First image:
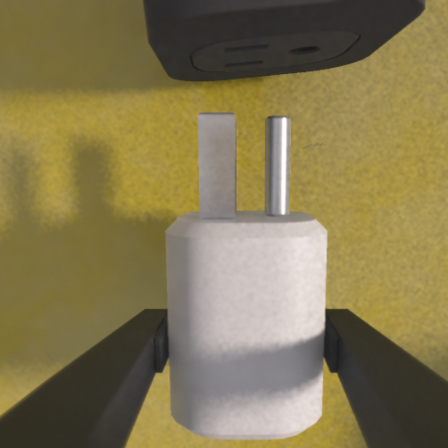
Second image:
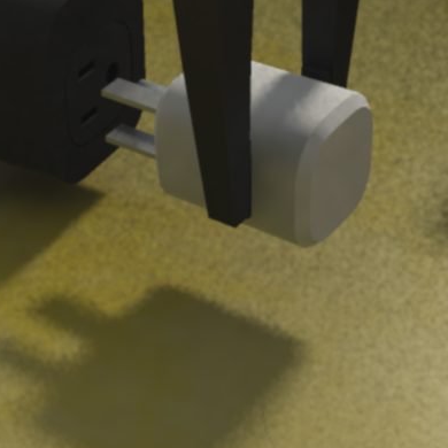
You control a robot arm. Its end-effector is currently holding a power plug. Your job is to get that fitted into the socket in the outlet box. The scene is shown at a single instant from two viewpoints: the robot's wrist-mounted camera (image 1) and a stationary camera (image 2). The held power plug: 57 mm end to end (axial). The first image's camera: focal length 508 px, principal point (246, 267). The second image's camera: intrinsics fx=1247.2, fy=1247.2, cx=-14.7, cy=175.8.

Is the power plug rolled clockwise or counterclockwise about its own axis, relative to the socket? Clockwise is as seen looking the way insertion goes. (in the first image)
counterclockwise
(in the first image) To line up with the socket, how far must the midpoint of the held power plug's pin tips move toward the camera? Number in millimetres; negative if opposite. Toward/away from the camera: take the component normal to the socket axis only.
-2.0
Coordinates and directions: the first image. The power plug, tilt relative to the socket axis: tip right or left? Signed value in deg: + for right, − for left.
6
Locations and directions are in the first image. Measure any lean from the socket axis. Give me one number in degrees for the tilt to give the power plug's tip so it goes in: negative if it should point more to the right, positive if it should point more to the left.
+6°
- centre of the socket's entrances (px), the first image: (272, 53)
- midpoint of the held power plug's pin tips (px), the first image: (246, 116)
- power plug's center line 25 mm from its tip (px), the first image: (246, 250)
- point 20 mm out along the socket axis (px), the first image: (282, 164)
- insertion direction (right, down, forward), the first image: [-0.10, -0.98, -0.19]
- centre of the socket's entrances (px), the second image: (100, 83)
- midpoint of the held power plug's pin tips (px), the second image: (124, 99)
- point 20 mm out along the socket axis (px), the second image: (171, 102)
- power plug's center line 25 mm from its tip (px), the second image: (212, 130)
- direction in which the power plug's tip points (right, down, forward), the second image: [-0.73, -0.31, 0.61]
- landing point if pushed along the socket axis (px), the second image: (86, 89)
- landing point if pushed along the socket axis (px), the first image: (240, 55)
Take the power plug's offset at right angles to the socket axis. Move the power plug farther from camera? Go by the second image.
Yes
